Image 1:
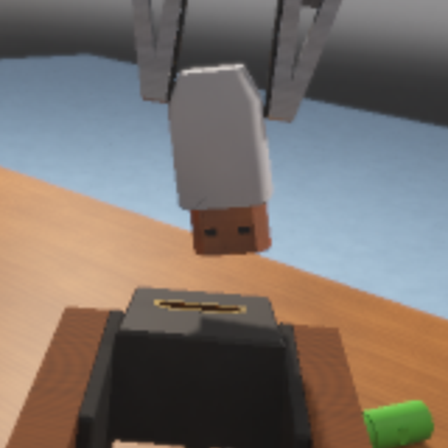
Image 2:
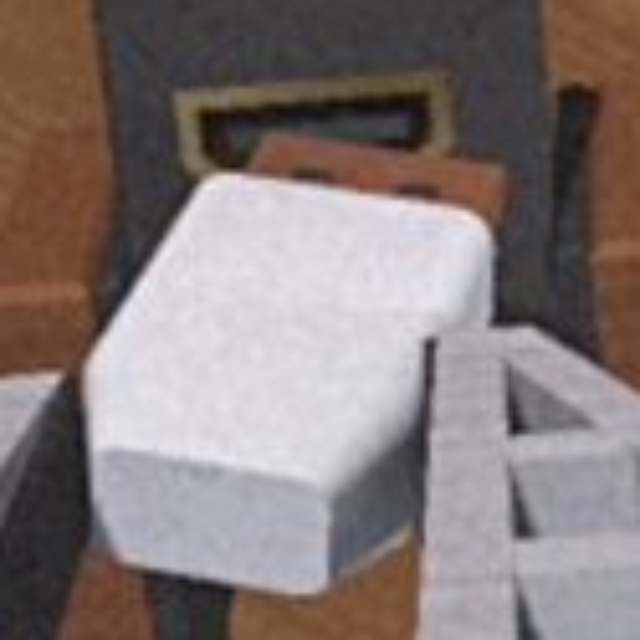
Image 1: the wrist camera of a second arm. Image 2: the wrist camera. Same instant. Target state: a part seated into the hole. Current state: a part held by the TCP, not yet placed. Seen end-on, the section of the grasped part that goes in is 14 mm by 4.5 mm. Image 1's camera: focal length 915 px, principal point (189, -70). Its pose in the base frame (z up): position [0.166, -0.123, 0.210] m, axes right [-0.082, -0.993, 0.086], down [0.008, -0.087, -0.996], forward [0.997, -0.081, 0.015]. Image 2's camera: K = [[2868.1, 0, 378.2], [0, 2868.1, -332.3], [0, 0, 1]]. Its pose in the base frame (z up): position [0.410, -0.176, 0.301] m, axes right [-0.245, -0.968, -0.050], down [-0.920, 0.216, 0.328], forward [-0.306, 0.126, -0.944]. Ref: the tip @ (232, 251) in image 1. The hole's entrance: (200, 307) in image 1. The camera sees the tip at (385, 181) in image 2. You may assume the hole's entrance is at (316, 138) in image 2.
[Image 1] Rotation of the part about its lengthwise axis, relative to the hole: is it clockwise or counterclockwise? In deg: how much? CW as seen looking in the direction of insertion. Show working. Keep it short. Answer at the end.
Across its tip, its midline runs from (194, 253) to (270, 249)
Matched to the hole, that would run from (194, 255) to (270, 247)
So it's rolled about 10° clockwise
=> clockwise, 10°
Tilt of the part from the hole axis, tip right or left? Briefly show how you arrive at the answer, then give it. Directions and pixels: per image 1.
Tip at (232, 251)
30 mm back along its center line: (213, 86)
If it were straight, that would be at (241, 85)
The difference has a component of 28.6 px left
At about 5.37 px/mm, that's 28.6 / 5.37 = 5.3 mm
Its rear end leans asin(5.3 / 30) = 10° that way, so its tip points right
=> right
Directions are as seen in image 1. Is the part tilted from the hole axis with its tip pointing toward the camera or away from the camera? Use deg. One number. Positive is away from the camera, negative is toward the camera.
9
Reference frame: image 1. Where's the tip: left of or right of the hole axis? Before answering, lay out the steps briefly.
Tip at (232, 251), hole at (200, 307)
Gap along the axis ≈ 10.0 mm
Pushed straight in, it lands at (229, 309)
Its miss has a component of 29.1 px right
Scale that way ≈ 5.56 px/mm
Offset = 29.1 / 5.56 = 5.2 mm
=> right
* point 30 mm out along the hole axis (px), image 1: (210, 137)
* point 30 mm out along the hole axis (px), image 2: (247, 322)
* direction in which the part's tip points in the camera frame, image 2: [0.25, -0.32, 0.91]
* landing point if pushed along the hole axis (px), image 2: (400, 128)
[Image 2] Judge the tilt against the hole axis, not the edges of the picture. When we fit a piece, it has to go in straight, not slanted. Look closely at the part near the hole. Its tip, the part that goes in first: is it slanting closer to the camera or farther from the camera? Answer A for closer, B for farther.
A
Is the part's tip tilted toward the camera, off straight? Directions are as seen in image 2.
Yes.
